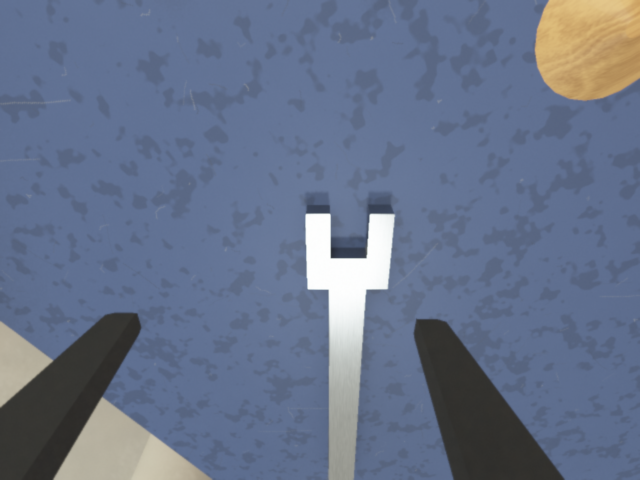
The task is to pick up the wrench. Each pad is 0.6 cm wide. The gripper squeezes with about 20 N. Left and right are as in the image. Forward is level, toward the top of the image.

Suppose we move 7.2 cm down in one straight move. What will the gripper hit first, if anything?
Nothing

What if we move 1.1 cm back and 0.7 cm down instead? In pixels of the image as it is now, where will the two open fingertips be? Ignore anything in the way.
[159, 333] and [404, 338]

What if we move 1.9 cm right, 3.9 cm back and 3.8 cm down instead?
[256, 330] and [430, 334]

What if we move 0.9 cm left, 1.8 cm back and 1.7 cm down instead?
[147, 328] and [364, 333]

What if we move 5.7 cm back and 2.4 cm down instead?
[203, 395] and [382, 398]
